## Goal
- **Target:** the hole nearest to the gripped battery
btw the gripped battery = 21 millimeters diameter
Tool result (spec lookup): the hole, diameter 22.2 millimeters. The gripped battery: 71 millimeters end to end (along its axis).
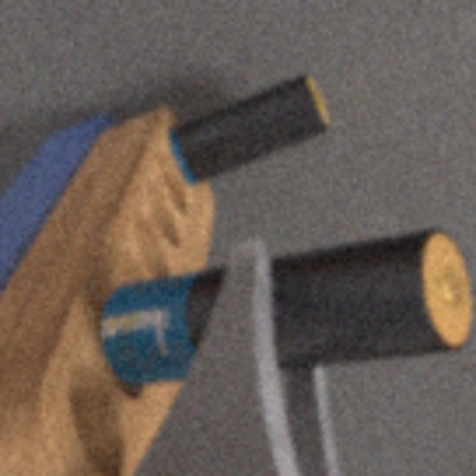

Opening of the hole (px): (120, 349)
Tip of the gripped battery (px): (134, 334)
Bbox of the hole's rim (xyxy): [95, 300, 143, 400]
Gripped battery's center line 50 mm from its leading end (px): (346, 303)
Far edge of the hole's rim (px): (135, 343)
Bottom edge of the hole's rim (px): (138, 400)
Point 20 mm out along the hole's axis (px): (206, 315)
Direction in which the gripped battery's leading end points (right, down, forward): [-0.84, 0.21, 0.50]
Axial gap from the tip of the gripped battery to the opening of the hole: 5.8 mm
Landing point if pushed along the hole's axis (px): (108, 344)
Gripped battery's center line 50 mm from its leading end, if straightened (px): (360, 245)
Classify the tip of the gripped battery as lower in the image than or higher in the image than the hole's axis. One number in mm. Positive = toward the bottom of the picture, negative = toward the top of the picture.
-2.0
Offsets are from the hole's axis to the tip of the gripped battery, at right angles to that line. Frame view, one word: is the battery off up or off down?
up
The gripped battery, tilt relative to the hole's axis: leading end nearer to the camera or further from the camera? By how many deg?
Further, 23.4°
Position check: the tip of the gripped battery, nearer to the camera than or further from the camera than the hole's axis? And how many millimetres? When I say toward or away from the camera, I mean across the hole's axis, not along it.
Can't tell exactly from this view: somewhere between 12.0 mm nearer and 2.0 mm nearer. I'd look again from closer, or from another side.
